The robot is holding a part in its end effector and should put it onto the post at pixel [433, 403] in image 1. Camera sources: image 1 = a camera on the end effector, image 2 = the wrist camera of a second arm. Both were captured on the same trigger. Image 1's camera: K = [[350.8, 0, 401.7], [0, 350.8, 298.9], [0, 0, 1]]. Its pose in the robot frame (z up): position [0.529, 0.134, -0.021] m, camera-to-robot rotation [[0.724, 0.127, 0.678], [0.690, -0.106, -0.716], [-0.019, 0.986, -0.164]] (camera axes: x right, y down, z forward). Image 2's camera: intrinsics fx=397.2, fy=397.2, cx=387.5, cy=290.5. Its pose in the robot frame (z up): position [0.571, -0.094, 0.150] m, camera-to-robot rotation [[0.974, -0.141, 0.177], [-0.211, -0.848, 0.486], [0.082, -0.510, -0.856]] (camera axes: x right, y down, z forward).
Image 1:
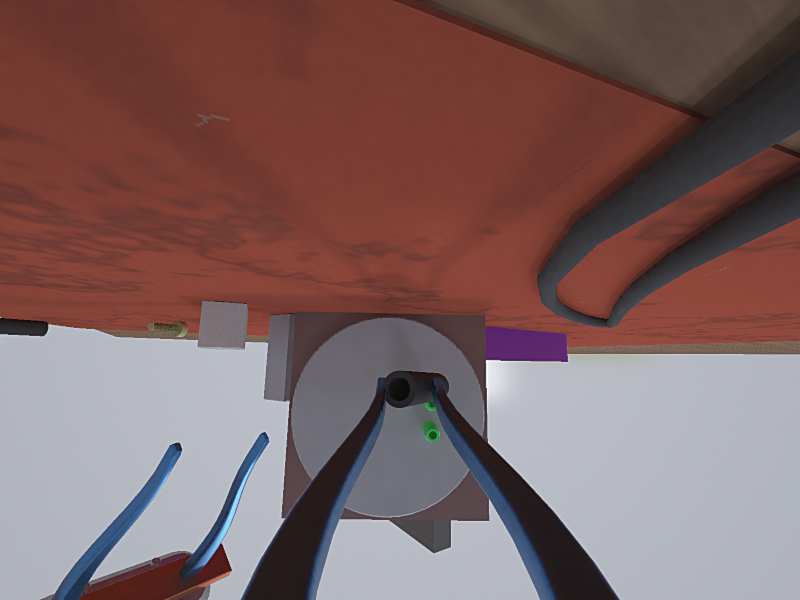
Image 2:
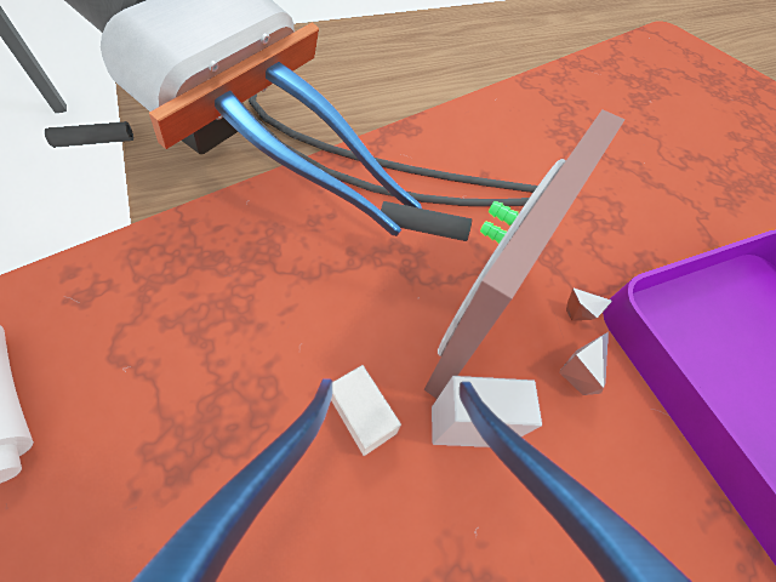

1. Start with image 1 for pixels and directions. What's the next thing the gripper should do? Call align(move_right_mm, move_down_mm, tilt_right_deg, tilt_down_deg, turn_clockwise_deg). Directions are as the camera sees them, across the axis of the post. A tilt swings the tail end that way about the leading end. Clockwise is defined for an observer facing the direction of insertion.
align(-0.9, 8.2, 22, 3, 0)
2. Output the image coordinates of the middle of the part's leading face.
(436, 386)
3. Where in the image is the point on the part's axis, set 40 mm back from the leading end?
(406, 388)
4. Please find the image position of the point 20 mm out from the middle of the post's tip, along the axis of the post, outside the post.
(438, 409)
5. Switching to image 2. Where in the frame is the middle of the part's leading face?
(469, 230)
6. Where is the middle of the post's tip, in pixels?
(483, 226)
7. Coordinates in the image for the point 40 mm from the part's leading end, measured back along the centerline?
(395, 215)
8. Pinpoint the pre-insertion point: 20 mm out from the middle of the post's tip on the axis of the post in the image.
(449, 207)
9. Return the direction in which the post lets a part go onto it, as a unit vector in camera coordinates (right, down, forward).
[0.81, 0.53, -0.24]
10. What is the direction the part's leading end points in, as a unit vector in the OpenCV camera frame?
[0.97, 0.22, -0.09]
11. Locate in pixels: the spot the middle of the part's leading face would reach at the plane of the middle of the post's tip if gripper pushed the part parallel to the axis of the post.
(479, 235)
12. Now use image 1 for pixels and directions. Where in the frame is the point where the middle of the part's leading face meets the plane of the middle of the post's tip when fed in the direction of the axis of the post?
(434, 385)
